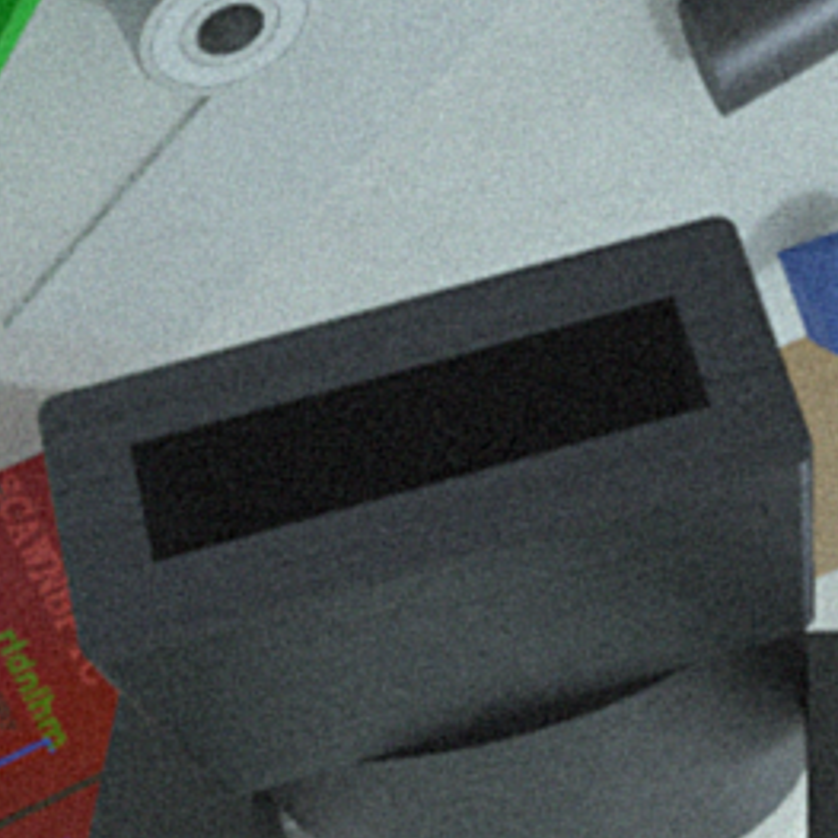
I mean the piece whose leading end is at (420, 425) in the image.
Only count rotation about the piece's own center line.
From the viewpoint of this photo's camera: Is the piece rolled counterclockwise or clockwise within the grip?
Counterclockwise
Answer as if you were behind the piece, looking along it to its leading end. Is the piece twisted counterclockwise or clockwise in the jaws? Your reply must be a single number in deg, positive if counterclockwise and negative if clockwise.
-17
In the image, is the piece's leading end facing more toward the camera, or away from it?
Toward
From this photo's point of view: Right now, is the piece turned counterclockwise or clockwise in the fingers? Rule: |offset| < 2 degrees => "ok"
Counterclockwise
